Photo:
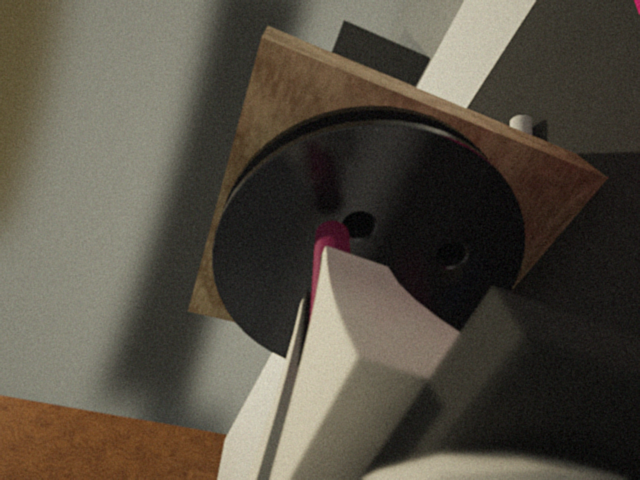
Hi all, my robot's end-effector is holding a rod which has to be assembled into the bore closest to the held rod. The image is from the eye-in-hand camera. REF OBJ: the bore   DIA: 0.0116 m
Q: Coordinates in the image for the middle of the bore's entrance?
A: (359, 226)
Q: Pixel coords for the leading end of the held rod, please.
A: (332, 235)
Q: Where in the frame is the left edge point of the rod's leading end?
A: (315, 238)
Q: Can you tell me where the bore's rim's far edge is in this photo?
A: (360, 239)
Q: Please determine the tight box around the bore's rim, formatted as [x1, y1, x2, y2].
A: [343, 212, 375, 239]
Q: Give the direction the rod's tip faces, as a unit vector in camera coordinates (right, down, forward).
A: [0.01, -0.47, 0.88]
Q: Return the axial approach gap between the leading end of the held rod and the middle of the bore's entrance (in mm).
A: 10.7
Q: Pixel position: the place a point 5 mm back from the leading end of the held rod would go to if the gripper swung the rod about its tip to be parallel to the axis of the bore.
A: (332, 244)
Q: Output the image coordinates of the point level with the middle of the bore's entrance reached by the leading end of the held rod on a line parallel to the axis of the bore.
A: (330, 219)
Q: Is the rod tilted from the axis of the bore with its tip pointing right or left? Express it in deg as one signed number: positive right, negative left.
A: 1
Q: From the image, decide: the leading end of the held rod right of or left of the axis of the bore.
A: Left
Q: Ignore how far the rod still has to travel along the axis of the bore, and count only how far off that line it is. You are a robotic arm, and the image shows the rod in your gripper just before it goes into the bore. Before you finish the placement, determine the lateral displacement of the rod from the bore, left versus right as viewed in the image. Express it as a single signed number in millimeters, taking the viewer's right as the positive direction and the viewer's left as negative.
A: -9.7 mm
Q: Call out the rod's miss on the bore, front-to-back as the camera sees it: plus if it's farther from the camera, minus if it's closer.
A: -4.8 mm
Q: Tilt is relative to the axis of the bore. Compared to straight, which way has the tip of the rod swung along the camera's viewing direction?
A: Away from the camera
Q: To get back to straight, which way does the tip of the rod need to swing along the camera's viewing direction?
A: Toward the camera
